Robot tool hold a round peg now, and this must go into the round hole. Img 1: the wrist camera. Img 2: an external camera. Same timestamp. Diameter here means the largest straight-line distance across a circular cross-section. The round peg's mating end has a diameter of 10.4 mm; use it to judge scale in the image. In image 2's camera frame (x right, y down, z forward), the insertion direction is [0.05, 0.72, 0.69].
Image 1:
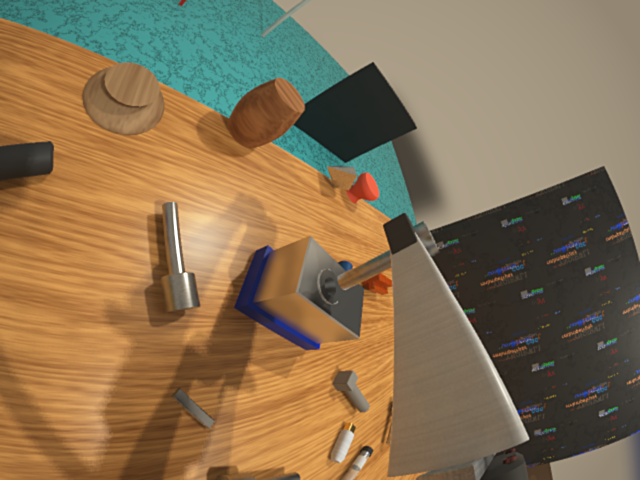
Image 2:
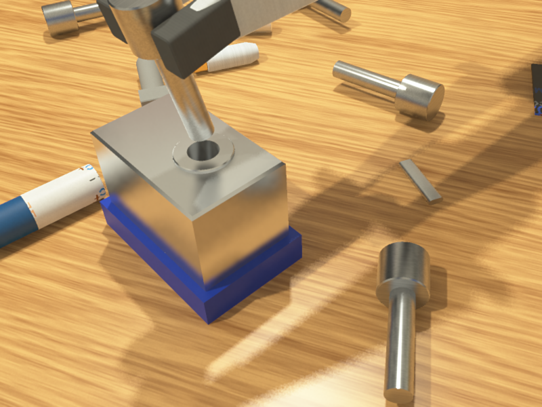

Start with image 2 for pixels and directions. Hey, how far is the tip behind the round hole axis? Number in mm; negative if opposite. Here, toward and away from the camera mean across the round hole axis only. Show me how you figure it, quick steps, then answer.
Image 2: tip at (201, 131), round hole at (203, 150)
Image 1: tip at (341, 282), round hole at (330, 286)
Let g be the gap along the axis, d the offset away from image 2's camera, and s the offset to the right in image 2
s ≈ 0.5 mm
In image 2 it looks 7.2 mm out along the axis: 0.79 g + 0.62 d = 7.2
In image 1 it looks -0.4 mm across the axis (down is positive): 0.94 d + 0.34 s = -0.4
Solving: g = 9.6 mm, d = -0.6 mm
Answer: -0.6
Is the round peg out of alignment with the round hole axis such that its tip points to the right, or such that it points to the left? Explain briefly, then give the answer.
Tip at (201, 131)
50 mm back along its center line: (156, 26)
If it were straight, that would be at (182, 10)
The difference has a component of 28.3 px to the left
At about 3.07 px/mm, that's 28.3 / 3.07 = 9.2 mm
Its tail end leans asin(9.2 / 50) = 11° that way, so its tip points to the right
Answer: right
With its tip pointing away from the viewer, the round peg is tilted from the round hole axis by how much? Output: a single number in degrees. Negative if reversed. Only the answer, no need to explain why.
7
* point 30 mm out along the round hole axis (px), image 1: (369, 276)
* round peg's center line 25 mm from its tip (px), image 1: (375, 266)
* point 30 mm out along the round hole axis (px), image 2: (193, 86)
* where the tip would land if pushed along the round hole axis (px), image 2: (204, 151)
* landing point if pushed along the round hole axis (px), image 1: (329, 286)
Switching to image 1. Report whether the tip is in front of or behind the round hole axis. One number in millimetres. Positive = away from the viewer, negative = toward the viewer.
-0.7
